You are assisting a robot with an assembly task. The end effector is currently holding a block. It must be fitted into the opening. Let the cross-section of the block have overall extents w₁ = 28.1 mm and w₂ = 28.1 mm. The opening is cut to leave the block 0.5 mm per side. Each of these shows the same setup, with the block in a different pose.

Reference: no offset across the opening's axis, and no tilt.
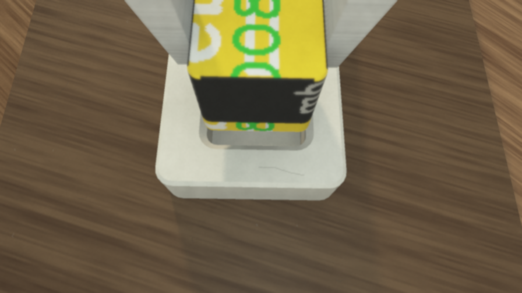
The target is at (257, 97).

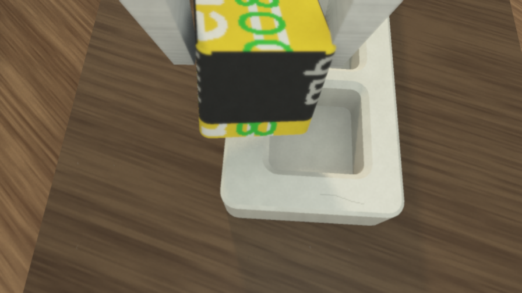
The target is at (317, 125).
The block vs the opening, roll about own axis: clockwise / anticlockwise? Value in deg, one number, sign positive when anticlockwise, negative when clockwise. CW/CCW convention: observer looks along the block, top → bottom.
10
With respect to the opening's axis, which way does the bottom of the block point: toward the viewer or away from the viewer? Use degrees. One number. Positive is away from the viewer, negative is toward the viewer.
-16
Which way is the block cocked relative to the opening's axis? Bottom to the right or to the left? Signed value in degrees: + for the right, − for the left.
-2
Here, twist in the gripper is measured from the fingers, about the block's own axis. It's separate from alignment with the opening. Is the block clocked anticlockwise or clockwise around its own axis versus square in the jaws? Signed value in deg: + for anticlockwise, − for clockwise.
8
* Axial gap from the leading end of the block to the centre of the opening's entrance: 14 mm

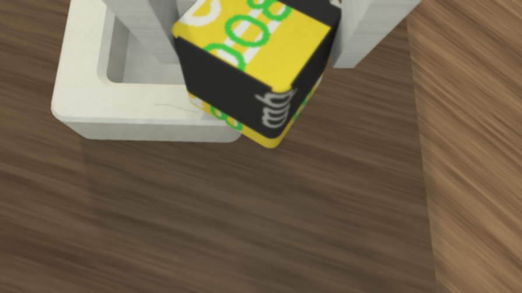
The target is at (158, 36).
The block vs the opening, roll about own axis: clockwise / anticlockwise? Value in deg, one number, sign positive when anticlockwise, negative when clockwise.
-32
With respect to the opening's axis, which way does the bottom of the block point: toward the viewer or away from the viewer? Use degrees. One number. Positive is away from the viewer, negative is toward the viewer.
-8
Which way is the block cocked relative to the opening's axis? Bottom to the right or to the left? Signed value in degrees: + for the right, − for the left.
-2
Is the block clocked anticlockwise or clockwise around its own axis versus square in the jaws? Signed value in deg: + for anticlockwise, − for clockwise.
-31
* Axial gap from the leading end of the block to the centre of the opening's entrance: 3 mm

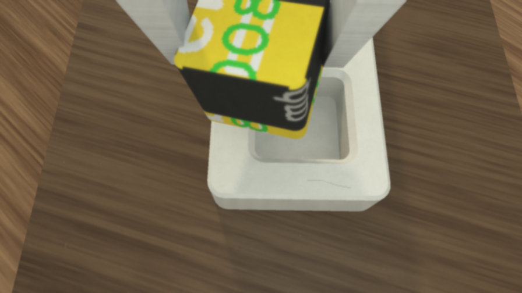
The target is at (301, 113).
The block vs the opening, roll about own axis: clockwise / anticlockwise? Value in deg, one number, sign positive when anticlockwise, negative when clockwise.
-15
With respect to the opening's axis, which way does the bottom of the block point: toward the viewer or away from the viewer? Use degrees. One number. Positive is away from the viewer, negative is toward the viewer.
2
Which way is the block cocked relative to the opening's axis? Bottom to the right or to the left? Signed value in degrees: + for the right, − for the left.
8
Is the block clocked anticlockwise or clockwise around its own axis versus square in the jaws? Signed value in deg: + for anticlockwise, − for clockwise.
-15
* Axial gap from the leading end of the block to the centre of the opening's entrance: 13 mm

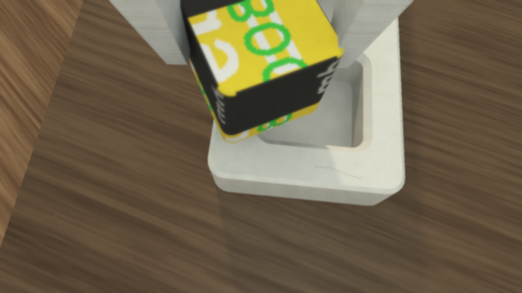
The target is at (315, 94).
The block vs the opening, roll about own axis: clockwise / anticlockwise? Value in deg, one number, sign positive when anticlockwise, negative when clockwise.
30
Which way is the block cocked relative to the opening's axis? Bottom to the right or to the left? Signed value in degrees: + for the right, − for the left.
-3
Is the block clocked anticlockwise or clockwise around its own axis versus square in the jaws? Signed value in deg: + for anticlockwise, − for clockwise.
25
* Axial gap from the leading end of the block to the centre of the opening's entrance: 4 mm

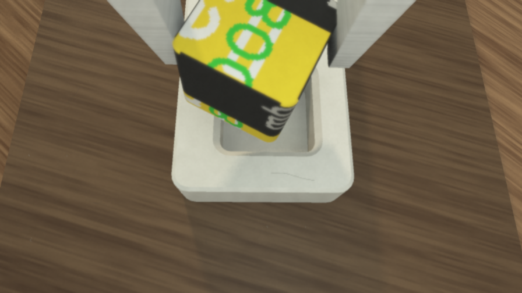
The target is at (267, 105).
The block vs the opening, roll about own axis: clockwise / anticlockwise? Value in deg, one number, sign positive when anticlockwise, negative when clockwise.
-26
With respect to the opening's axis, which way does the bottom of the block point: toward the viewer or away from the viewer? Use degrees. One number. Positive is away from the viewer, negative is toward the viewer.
3
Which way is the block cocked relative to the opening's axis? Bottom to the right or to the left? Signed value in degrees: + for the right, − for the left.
-4
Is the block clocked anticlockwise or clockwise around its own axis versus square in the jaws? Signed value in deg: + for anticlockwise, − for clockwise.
-26
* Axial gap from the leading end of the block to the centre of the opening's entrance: 12 mm
